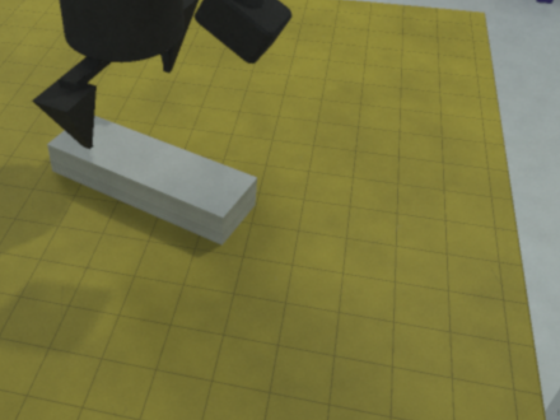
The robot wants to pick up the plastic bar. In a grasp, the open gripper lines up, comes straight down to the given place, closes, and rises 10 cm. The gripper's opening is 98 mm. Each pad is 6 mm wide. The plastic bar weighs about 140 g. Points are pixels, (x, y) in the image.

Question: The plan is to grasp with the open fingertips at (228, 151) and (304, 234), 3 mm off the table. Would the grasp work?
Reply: No
